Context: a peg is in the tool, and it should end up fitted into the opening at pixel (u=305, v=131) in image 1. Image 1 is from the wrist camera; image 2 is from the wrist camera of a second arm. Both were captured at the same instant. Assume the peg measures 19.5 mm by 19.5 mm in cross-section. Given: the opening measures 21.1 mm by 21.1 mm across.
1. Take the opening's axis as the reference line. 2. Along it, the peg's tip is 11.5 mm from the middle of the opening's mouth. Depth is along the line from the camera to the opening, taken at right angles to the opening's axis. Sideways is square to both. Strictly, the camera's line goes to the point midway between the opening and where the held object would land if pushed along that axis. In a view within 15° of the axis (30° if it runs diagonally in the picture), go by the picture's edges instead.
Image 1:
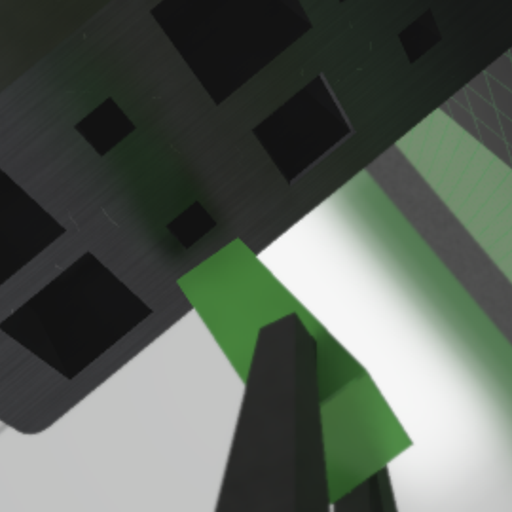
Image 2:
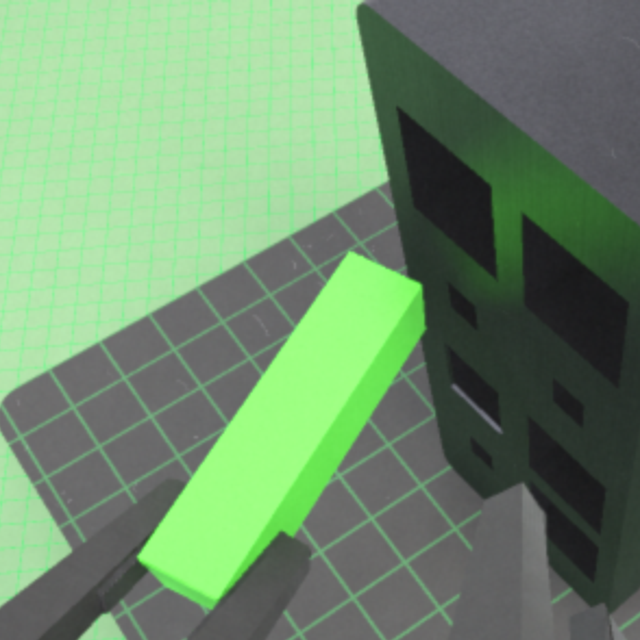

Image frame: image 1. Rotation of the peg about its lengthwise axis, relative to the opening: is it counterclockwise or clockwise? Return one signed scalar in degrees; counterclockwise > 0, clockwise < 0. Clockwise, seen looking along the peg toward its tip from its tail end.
-6

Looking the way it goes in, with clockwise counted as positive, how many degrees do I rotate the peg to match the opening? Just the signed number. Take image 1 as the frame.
-6

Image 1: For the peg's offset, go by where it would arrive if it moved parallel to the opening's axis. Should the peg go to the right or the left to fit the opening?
It should go to the right.

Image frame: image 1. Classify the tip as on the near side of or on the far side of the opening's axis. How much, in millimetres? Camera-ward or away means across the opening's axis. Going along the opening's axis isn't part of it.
Far side, 11 mm

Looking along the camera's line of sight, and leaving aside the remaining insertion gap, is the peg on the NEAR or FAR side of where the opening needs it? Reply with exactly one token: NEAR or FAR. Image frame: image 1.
FAR

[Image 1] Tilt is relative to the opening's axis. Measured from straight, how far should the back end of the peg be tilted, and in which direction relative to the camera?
21°, away from the camera
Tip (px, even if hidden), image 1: [226, 287]
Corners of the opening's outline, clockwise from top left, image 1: [255, 130], [320, 76], [352, 132], [291, 182]
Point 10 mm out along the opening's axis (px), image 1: [324, 149]
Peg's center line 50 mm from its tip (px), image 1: [284, 360]
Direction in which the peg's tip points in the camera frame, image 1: [-0.32, -0.37, 0.87]
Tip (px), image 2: [389, 290]
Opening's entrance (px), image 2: [473, 389]
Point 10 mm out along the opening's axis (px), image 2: [446, 409]
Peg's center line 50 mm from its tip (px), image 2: [281, 453]
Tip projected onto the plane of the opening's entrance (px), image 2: [425, 265]
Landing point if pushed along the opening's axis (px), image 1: [208, 263]

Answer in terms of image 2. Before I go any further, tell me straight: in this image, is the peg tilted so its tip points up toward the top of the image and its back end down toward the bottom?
Yes

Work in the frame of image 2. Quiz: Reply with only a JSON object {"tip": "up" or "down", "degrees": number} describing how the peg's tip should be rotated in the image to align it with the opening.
{"tip": "down", "degrees": 19}
